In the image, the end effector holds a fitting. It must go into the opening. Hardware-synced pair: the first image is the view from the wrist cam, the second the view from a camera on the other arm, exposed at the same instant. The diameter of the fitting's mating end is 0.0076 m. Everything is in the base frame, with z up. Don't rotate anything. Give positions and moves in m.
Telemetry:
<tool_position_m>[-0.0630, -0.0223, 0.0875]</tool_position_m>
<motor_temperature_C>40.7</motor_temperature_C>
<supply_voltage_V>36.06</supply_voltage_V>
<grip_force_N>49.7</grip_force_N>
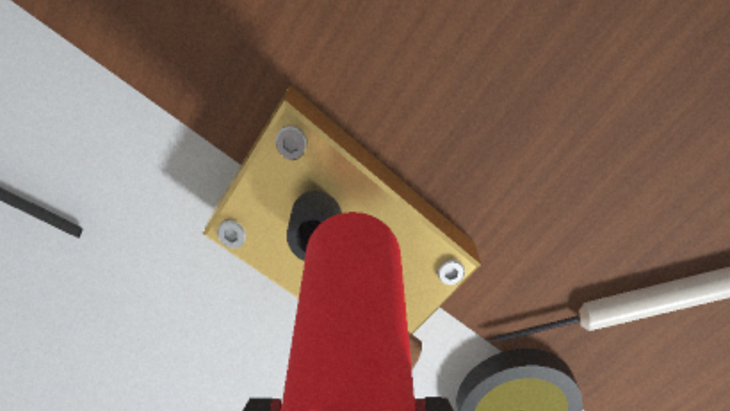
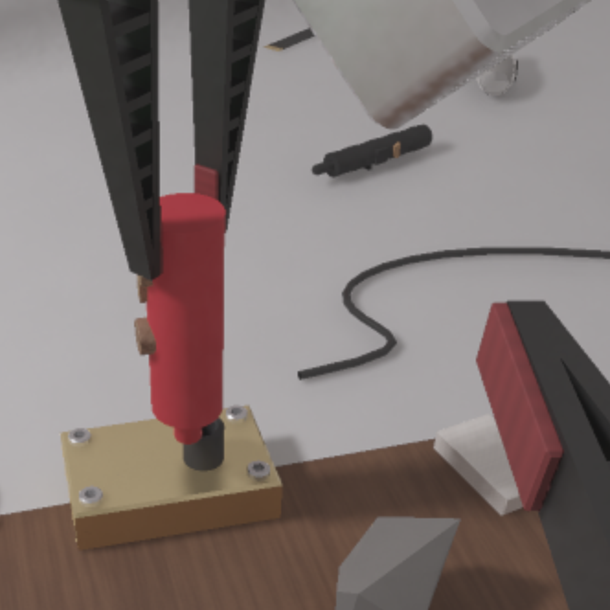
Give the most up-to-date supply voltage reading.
36.06 V
